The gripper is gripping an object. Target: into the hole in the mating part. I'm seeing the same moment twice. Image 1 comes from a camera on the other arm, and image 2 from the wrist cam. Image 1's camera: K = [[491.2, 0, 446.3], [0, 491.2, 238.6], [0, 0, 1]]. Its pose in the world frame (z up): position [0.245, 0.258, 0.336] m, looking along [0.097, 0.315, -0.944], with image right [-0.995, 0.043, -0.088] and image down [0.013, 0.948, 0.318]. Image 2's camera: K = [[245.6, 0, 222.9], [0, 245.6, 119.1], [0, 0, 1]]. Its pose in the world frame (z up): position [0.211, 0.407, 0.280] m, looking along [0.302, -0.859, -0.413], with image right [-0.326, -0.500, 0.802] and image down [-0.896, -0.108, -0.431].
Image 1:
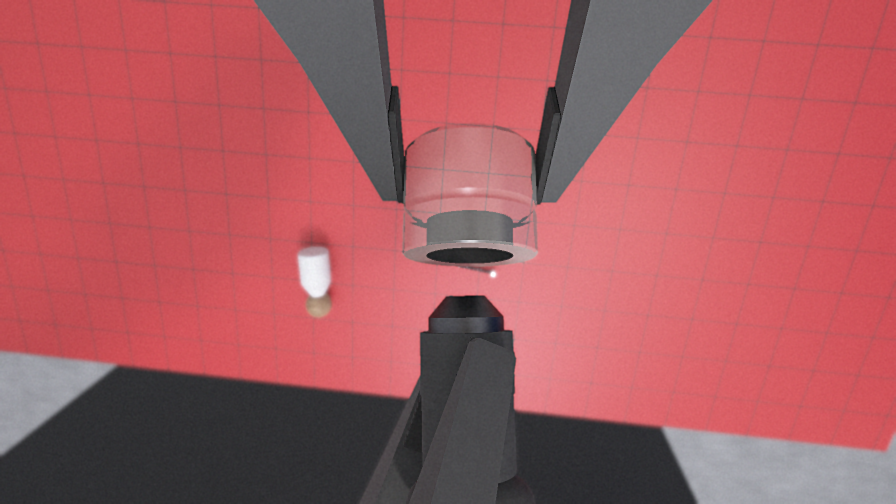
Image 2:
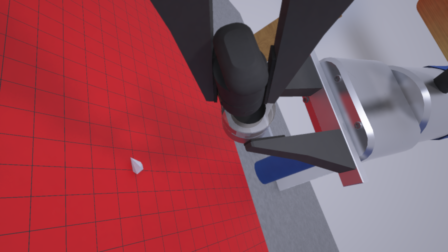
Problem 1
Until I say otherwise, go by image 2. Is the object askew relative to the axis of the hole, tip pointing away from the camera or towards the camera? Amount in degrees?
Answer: Away, 3°

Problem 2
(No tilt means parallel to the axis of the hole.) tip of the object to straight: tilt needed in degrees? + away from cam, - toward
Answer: -3°

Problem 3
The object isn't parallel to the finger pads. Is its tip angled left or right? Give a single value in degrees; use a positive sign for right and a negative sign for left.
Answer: +4

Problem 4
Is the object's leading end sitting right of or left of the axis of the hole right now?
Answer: Left

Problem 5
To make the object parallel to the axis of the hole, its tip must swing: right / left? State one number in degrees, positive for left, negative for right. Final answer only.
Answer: +4

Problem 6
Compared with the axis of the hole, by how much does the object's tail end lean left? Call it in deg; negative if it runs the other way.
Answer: +4

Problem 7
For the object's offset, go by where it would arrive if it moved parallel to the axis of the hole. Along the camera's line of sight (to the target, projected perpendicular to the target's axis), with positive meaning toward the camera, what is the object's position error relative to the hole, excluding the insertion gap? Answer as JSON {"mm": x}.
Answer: {"mm": 0.9}
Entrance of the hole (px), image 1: x=469, y=256
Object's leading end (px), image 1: x=465, y=295
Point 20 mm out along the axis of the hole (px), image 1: x=469, y=355
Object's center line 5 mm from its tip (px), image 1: x=465, y=319
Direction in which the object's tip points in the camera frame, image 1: [-0.02, -0.99, 0.14]
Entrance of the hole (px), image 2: x=248, y=107
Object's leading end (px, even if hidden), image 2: x=241, y=101
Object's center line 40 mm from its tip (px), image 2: x=239, y=59
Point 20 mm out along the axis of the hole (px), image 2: x=252, y=90
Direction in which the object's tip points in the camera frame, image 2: [0.09, 0.27, 0.96]
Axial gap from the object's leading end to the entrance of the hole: 7.7 mm
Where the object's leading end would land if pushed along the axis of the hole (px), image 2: x=240, y=107
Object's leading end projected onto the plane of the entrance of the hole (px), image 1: x=465, y=259
